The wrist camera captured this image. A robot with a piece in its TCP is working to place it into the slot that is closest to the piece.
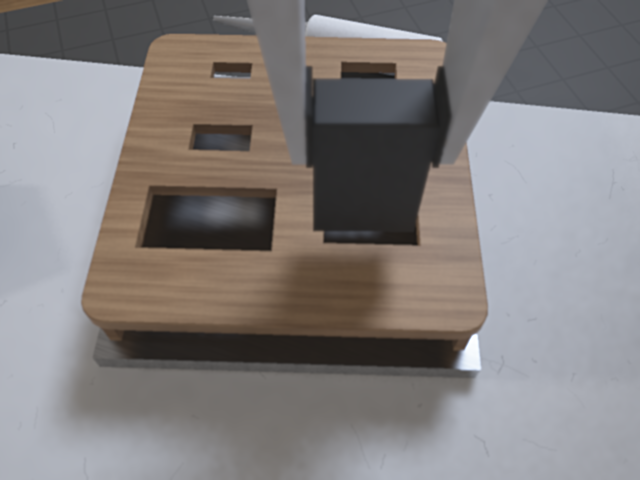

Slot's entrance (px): [371, 221]
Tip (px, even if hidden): [362, 210]
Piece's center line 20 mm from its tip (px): [368, 154]
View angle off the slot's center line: 34°
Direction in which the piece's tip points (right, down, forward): [-0.01, 0.53, 0.85]
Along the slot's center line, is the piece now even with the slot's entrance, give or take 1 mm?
No
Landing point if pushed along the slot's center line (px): [359, 241]
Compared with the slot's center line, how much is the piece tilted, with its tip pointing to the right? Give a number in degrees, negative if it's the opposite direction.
0
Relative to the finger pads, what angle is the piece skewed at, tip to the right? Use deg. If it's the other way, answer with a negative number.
0
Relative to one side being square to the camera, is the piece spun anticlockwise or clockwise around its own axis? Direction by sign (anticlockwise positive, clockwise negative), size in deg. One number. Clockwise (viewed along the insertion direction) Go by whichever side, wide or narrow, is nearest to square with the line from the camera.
8
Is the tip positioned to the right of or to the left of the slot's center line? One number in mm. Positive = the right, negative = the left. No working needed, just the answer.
-2.5
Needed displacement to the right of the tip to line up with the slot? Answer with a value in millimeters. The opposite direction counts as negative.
2.5
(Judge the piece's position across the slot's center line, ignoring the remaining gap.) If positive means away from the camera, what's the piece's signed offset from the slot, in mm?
-6.3 mm
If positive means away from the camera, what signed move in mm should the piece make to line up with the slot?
+6.3 mm
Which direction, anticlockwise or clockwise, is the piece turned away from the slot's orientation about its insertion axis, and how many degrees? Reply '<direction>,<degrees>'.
anticlockwise,2
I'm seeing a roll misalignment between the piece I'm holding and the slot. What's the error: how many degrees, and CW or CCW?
2° CCW
